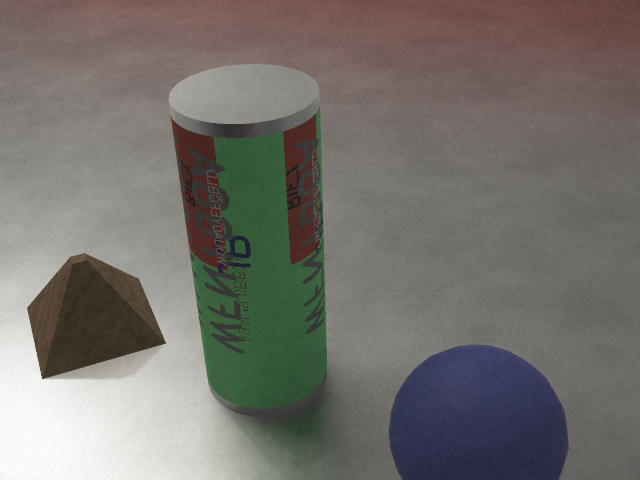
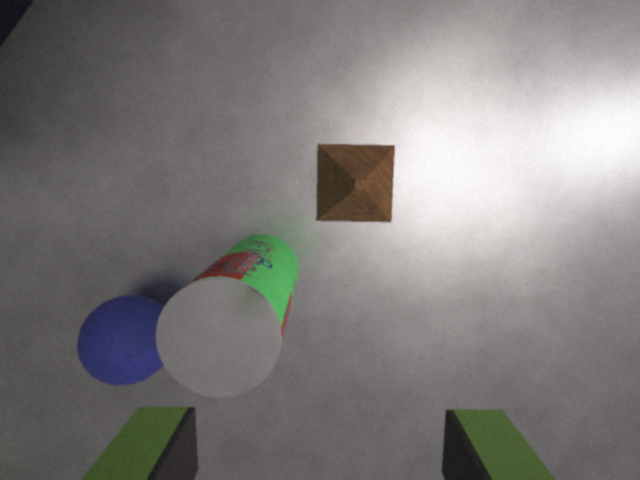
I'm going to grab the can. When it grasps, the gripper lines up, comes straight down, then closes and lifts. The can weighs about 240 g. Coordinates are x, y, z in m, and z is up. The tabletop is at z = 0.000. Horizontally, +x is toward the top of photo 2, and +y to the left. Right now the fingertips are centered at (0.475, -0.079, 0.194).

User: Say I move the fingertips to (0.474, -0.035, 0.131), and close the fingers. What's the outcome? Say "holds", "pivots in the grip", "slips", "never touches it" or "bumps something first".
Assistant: holds

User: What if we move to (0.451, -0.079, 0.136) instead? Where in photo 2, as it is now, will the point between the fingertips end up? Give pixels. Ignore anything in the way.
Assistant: (320, 399)

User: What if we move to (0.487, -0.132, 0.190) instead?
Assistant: (511, 392)
